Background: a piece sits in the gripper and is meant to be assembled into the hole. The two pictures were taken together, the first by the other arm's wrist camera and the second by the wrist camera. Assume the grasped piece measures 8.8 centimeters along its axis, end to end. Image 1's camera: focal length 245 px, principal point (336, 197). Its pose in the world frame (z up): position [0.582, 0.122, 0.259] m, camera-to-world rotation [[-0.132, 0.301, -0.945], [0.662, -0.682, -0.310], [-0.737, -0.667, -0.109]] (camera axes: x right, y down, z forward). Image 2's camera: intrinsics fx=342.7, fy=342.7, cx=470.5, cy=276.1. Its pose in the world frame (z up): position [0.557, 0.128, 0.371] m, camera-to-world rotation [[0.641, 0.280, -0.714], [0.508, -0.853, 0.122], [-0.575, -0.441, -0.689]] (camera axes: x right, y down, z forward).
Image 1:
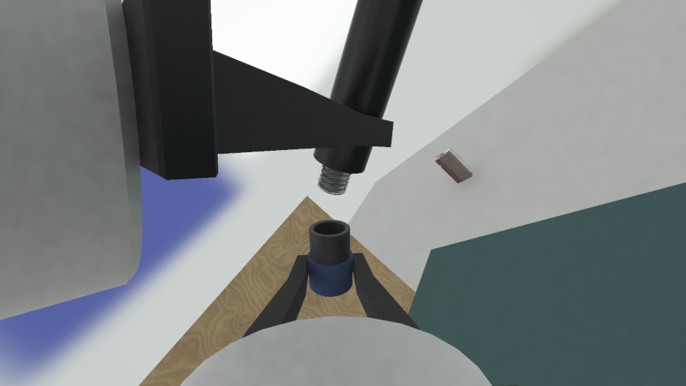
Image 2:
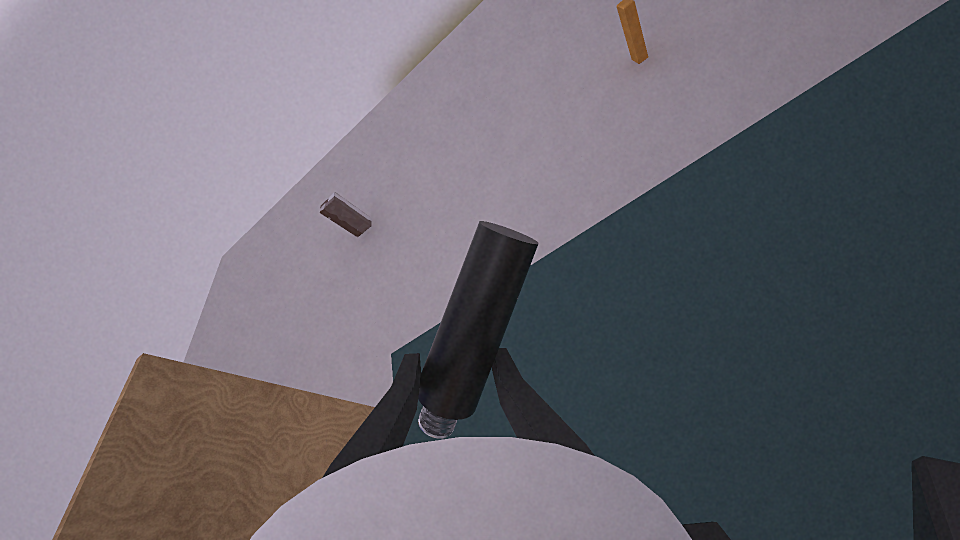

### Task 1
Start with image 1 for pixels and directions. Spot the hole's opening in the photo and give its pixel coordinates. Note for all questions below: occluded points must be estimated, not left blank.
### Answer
(329, 227)

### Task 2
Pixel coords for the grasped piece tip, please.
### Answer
(331, 187)

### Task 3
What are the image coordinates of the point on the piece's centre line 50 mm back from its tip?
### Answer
(362, 86)

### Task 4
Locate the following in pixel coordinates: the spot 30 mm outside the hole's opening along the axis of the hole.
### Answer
(328, 172)

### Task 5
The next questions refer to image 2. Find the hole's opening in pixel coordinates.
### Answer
(438, 465)

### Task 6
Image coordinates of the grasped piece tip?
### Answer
(435, 425)

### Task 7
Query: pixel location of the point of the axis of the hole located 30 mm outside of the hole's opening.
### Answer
(434, 413)

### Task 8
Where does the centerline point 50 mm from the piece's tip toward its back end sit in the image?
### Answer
(474, 323)

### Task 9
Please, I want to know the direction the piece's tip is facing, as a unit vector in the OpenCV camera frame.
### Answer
[-0.33, 0.90, 0.28]

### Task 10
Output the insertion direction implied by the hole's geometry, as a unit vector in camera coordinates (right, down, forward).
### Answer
[0.02, 0.93, 0.38]

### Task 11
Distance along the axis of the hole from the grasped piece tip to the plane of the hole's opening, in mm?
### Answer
21.9 mm

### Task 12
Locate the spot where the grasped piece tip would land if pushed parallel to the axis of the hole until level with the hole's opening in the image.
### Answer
(438, 461)

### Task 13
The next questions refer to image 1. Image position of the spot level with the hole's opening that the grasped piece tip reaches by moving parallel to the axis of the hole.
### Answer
(332, 226)

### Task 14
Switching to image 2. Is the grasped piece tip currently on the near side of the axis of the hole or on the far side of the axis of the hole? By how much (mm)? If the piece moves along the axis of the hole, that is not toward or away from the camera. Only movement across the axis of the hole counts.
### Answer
far side, 1.9 mm

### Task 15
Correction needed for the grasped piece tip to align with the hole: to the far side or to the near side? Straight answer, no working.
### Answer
near side

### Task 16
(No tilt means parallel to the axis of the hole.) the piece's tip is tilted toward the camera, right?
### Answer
yes

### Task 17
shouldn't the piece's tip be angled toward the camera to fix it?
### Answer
no

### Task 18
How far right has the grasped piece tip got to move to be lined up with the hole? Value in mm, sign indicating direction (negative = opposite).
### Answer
-0.2

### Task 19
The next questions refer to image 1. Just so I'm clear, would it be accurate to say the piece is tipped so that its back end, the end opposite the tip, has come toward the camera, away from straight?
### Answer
Yes
